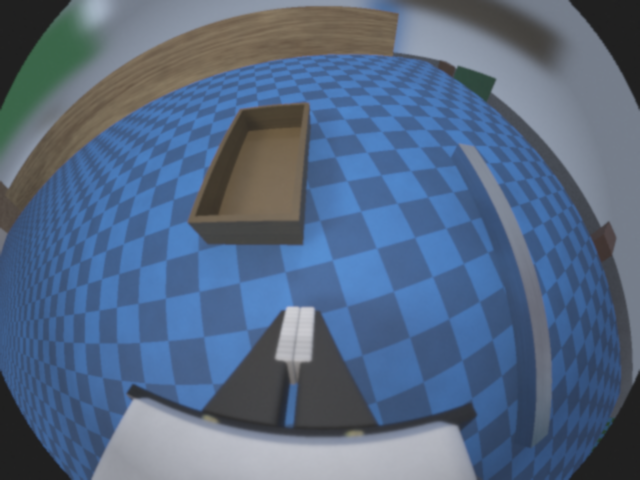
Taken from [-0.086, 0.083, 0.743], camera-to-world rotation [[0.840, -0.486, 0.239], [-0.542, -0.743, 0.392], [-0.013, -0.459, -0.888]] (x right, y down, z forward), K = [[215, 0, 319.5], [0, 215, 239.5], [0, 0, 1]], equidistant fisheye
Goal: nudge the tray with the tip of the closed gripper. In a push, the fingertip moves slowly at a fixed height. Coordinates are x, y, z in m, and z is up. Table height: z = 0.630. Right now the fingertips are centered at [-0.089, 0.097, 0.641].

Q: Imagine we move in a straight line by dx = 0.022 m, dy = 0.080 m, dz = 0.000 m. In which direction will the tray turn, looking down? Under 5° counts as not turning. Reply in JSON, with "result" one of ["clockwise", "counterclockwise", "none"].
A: {"result": "none"}
